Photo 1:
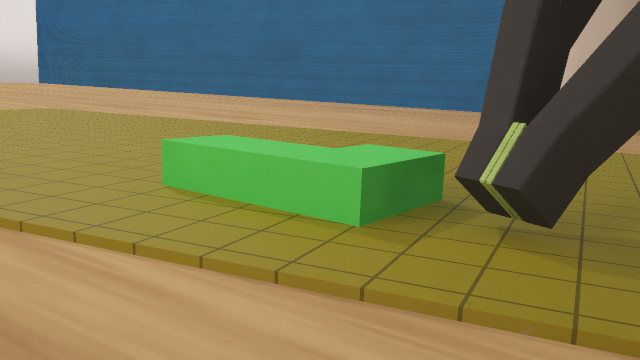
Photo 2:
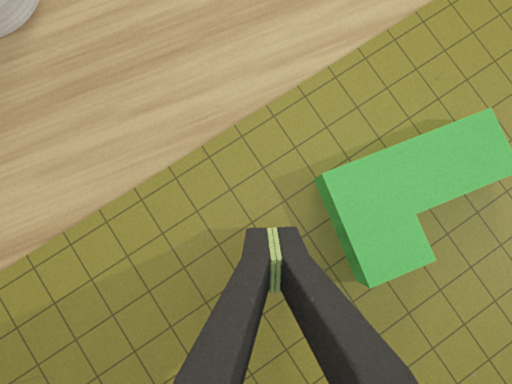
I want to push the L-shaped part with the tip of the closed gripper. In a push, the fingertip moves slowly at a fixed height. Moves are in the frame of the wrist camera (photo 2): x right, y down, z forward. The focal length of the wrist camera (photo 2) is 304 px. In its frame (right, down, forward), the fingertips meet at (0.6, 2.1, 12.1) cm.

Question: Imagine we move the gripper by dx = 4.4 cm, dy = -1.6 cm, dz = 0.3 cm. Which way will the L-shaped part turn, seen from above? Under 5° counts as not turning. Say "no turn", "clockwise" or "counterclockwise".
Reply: no turn

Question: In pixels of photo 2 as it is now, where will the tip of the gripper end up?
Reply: (378, 203)

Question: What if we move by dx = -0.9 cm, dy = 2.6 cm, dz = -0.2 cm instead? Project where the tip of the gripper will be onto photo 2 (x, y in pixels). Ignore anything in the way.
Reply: (248, 311)

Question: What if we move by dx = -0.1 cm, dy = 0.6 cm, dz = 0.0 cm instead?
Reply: (269, 258)

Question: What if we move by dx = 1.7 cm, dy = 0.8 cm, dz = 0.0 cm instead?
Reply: (312, 265)
